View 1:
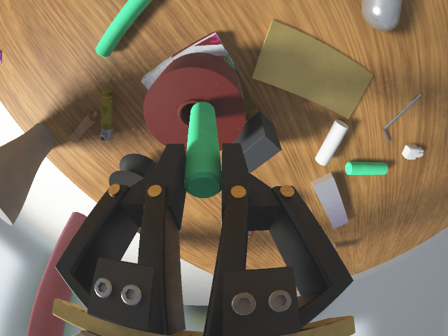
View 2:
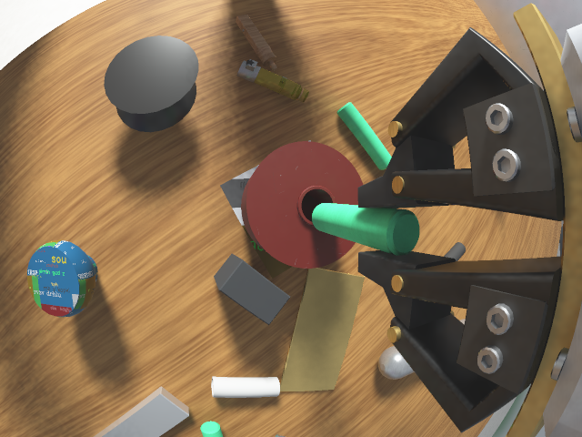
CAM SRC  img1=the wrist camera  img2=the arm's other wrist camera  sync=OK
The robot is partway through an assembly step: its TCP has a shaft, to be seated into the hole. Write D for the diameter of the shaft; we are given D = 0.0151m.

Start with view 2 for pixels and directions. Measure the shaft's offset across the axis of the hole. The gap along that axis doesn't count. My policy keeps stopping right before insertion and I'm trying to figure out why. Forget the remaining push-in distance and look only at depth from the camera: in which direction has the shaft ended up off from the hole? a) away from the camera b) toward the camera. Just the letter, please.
a
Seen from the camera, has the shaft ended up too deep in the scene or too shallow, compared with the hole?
Too deep
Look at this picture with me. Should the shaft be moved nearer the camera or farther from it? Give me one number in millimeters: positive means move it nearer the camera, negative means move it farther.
+2.8 mm
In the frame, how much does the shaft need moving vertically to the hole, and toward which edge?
6.1 mm, toward the top edge
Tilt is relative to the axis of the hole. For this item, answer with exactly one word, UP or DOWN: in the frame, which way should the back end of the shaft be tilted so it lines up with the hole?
UP
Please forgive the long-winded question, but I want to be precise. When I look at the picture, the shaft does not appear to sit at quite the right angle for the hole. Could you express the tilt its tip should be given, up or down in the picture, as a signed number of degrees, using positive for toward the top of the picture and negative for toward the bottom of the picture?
-5°
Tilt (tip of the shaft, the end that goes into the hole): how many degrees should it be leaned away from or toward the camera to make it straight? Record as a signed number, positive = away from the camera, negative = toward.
2°
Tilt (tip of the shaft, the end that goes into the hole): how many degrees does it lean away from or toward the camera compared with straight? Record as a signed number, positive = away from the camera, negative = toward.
-2°
